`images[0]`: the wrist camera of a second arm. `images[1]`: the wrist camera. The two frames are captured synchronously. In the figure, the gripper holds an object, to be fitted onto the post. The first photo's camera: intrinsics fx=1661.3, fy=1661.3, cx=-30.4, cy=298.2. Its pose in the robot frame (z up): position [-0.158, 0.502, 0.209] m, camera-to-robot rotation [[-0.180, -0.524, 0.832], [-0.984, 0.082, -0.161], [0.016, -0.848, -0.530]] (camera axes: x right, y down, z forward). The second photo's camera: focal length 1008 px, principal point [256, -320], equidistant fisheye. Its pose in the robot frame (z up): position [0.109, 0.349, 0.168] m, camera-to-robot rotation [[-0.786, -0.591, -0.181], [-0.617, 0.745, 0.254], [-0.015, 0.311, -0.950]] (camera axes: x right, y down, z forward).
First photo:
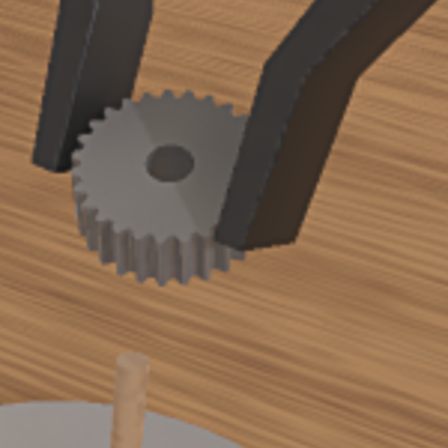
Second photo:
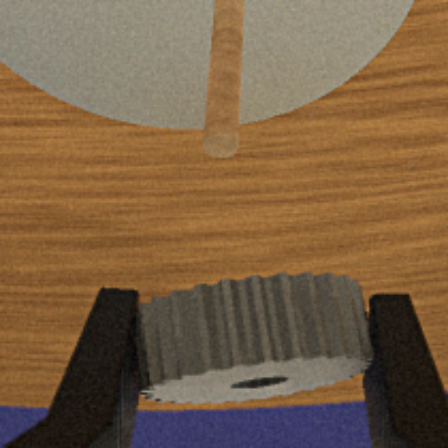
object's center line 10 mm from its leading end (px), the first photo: [169, 164]
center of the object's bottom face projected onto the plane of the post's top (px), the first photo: [156, 372]
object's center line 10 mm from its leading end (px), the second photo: [259, 380]
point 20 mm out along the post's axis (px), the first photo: [142, 250]
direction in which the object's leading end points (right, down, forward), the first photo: [0.12, 0.57, 0.81]
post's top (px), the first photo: [132, 361]
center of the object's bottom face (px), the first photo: [171, 208]
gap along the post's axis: 29.0 mm
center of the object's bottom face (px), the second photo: [247, 305]
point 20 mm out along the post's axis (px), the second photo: [213, 250]
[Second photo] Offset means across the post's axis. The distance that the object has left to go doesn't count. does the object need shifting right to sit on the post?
no
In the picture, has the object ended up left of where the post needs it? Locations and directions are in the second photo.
No
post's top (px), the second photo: [220, 146]
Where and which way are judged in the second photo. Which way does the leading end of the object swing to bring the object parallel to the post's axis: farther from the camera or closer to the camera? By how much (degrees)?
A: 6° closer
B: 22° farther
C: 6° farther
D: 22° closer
B
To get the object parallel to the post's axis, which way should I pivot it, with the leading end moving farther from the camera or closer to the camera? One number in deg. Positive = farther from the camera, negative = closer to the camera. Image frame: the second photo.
22
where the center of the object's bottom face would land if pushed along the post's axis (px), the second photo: [251, 146]
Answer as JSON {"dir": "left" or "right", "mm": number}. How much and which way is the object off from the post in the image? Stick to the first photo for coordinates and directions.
{"dir": "right", "mm": 3.7}
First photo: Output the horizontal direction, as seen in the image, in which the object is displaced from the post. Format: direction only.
right
